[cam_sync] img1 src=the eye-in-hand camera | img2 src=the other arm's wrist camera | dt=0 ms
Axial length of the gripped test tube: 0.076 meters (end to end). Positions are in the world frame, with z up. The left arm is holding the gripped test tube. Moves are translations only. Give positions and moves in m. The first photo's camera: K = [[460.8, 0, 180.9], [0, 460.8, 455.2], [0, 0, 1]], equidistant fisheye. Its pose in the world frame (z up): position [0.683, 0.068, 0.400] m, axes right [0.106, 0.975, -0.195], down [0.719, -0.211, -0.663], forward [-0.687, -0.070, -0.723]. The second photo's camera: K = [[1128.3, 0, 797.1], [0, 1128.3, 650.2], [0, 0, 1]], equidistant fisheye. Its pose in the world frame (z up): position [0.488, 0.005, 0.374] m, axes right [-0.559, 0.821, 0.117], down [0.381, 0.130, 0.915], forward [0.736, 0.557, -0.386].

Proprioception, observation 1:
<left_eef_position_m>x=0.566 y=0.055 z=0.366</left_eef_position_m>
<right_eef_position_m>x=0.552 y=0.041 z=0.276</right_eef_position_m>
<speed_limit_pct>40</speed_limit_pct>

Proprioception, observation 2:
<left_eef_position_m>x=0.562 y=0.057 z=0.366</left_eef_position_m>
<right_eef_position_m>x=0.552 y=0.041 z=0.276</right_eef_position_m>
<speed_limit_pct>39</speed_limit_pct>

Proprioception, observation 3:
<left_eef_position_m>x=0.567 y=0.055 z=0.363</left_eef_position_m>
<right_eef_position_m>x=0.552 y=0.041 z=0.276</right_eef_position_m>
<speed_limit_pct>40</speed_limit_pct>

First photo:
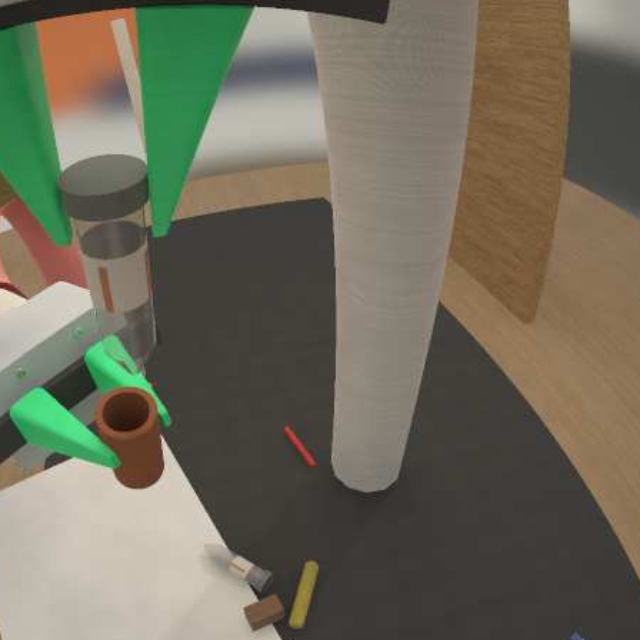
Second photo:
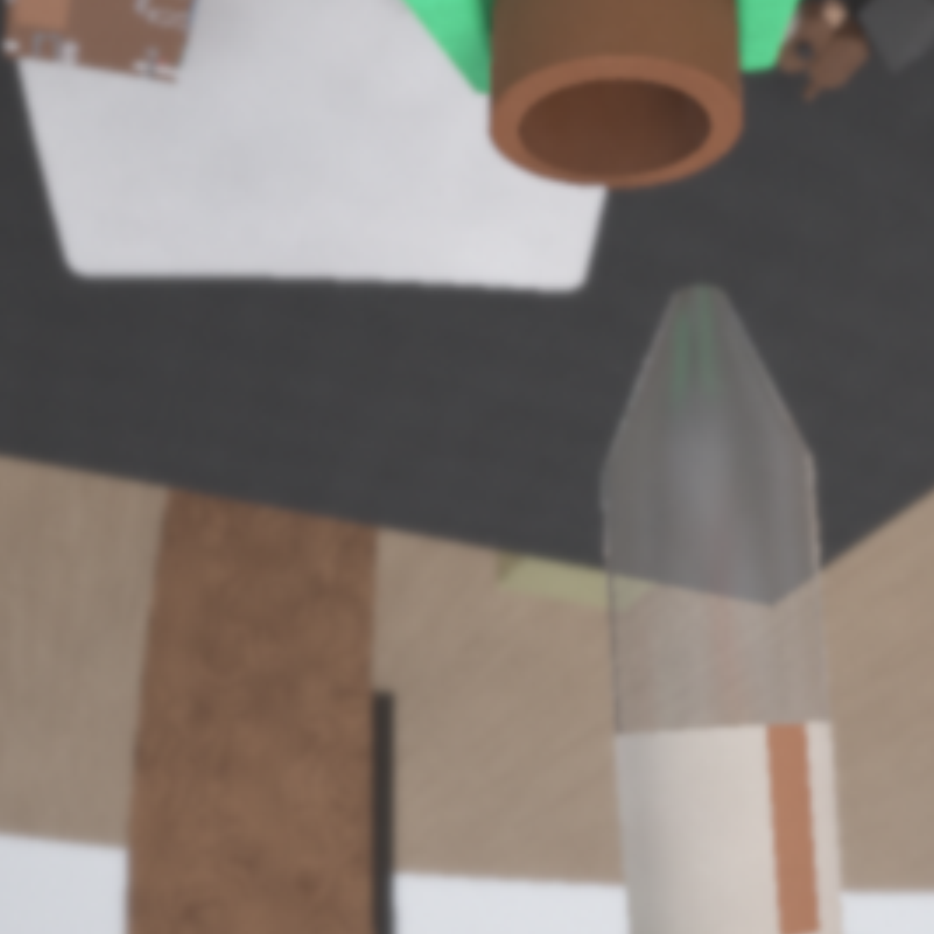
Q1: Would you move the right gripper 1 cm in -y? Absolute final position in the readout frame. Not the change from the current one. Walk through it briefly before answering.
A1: Now at x=0.552 y=0.041 z=0.276
Move by x=0.000 y=-0.010 z=0.000
x: 0.552 + 0.000 = 0.552
y: 0.041 - 0.010 = 0.031
z: 0.276 + 0.000 = 0.276
Answer: x=0.552 y=0.031 z=0.276
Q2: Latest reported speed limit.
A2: 40%
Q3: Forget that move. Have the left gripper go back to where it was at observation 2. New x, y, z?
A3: x=0.562 y=0.057 z=0.366
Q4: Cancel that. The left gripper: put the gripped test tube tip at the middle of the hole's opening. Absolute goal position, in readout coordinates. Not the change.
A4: x=0.567 y=0.047 z=0.345
